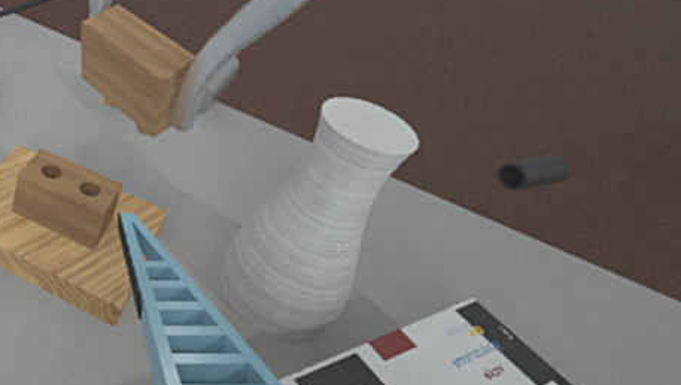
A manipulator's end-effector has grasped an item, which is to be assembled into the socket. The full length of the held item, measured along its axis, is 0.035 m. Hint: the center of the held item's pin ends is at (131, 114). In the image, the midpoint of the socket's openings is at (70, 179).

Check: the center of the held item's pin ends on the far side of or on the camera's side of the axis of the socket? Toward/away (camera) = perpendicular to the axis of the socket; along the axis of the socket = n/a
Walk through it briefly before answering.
Leading end at (131, 114), socket at (70, 179)
Gap along the axis ≈ 39.6 mm
Pushed straight in, it lands at (108, 192)
Its miss has a component of 3.0 px towards the camera
Scale that way ≈ 1.66 px/mm
Offset = 3.0 / 1.66 = 1.8 mm
Answer: camera's side
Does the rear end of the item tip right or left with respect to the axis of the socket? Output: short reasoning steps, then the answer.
Leading end at (131, 114)
30 mm back along its center line: (136, 51)
If it were straight, that would be at (151, 43)
The difference has a component of 12.6 px left
At about 3.02 px/mm, that's 12.6 / 3.02 = 4.2 mm
Its rear end leans asin(4.2 / 30) = 8° that way, so its leading end points right
Answer: left
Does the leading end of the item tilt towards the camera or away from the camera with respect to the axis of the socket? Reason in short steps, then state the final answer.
If it were straight, the item would be seen about 56° from end-on
It's seen about 45° from end-on
Its rear end leans 56 - 45 = 11° towards the camera, so its leading end points away from the camera
Answer: away
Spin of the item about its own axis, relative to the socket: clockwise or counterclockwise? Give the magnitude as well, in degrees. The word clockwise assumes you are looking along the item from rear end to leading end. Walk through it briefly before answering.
Across its leading end, its midline runs from (108, 95) to (155, 134)
Matched to the socket, that would run from (99, 104) to (164, 125)
So it's rolled about 27° clockwise
Answer: clockwise, 27 degrees
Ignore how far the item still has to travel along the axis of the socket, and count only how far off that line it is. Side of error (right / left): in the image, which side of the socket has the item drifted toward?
Right
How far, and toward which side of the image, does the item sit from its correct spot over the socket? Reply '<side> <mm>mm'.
right 16.3mm
